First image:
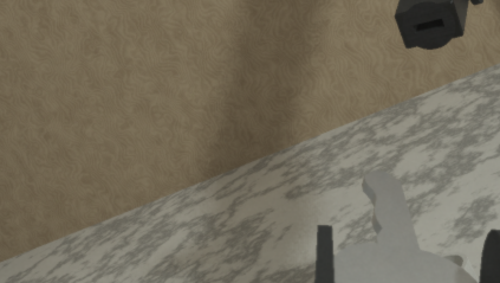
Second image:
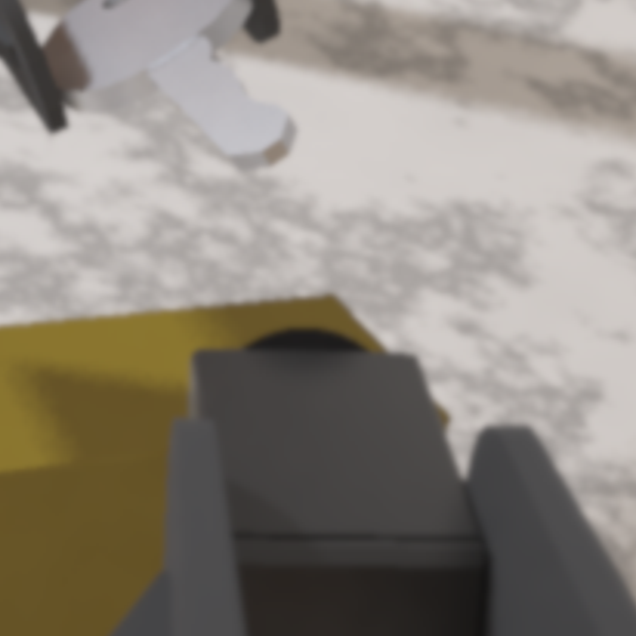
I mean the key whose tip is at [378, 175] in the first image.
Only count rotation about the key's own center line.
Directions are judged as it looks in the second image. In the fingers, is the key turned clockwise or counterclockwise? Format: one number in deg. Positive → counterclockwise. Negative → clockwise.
10

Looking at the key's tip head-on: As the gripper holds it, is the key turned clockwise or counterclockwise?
Counterclockwise

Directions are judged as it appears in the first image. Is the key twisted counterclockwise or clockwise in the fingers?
Clockwise
